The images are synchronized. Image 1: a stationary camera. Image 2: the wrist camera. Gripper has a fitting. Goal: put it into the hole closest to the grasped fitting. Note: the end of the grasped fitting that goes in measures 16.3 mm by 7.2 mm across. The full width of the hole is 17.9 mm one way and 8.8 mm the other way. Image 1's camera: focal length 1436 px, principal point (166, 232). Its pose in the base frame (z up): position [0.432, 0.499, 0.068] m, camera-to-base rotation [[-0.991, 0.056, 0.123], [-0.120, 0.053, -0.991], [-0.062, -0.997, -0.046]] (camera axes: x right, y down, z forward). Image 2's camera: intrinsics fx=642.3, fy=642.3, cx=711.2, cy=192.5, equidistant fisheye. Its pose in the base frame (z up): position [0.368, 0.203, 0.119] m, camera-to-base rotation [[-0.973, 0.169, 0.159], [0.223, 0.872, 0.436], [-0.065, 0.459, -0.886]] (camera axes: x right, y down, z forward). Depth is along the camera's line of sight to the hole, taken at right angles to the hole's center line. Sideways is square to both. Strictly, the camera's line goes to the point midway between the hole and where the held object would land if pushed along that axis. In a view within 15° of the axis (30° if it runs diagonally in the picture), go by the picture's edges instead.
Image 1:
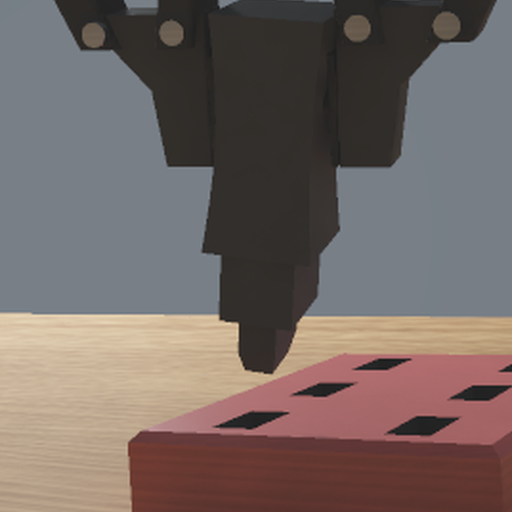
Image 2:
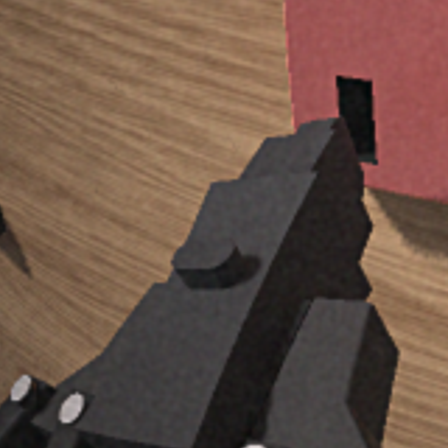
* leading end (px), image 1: (267, 361)
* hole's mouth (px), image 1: (252, 419)
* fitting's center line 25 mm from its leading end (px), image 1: (272, 236)
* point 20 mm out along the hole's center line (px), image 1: (246, 316)
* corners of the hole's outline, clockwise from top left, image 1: (211, 427), (252, 410), (292, 412), (252, 429)
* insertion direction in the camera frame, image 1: [0.06, 1.00, 0.05]
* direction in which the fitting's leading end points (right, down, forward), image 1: [-0.02, 0.95, 0.30]
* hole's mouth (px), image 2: (356, 121)
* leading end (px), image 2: (341, 146)
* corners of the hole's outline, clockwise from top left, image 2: (335, 75), (372, 80), (377, 165), (342, 158)
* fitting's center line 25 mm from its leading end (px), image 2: (289, 242)
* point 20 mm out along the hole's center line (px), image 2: (298, 164)
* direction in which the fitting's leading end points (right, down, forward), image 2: [-0.10, -0.63, 0.77]
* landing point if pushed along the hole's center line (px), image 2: (372, 122)
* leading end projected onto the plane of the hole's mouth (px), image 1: (270, 420)
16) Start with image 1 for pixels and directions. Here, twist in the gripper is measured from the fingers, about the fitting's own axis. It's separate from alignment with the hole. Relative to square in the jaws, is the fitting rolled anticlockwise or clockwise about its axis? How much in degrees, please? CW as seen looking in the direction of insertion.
0°
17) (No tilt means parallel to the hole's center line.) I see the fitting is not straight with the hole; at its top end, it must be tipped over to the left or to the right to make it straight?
It must be tipped to the left.
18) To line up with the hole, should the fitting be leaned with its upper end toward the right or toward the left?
Its upper end should be leaned toward the left.
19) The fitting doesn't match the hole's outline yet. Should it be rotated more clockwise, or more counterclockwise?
It should be rotated more clockwise.
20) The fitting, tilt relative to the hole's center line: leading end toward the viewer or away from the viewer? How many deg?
14° away
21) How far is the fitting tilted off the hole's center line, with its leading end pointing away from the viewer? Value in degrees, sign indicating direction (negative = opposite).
14
